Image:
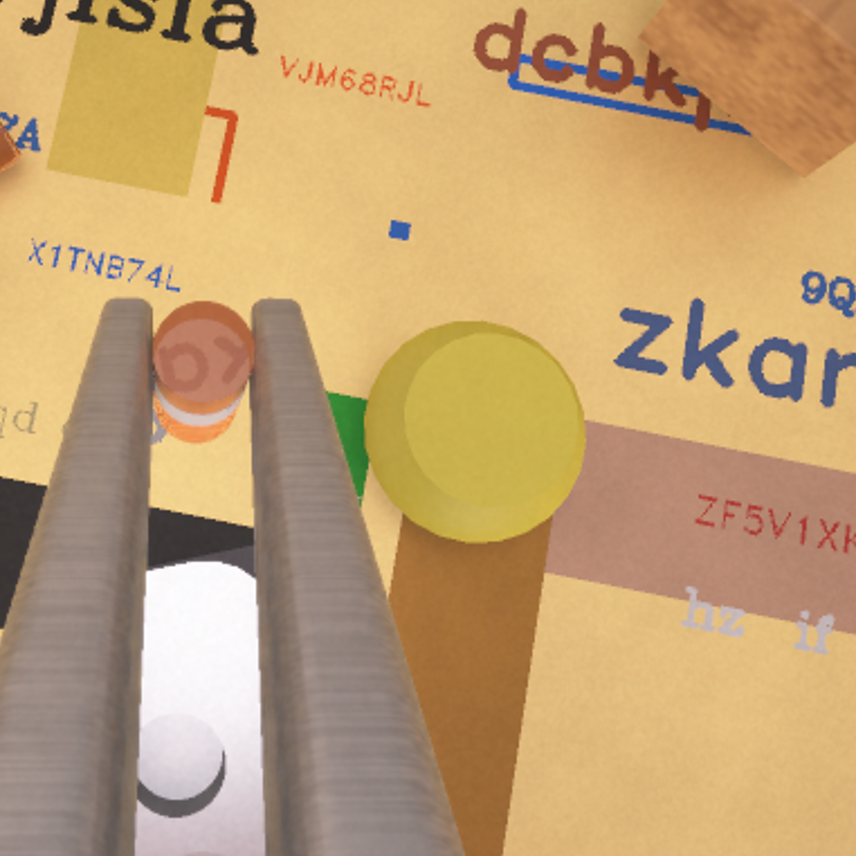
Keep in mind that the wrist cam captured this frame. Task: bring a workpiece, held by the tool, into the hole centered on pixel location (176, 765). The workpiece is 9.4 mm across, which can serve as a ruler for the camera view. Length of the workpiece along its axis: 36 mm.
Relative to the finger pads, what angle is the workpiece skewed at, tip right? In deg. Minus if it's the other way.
-1
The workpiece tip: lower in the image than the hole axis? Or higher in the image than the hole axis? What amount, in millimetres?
Higher, 40 mm
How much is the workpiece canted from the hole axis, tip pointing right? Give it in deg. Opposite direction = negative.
-1
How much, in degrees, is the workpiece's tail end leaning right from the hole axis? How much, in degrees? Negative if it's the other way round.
1
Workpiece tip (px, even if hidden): (195, 403)
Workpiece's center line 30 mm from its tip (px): (202, 361)
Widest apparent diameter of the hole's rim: 105 px
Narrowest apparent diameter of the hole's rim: 99 px
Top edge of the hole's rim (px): (176, 713)
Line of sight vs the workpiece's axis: 8°
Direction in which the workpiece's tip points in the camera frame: [-0.04, 0.22, 0.98]
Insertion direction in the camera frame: [-0.03, 0.22, 0.98]
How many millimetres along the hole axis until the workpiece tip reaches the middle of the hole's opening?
Hard to tell from nearly end-on: probably 0 to 10 mm. A side view would help.
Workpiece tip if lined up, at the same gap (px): (176, 766)
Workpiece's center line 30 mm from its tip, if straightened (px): (197, 361)
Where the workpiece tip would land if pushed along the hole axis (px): (195, 405)
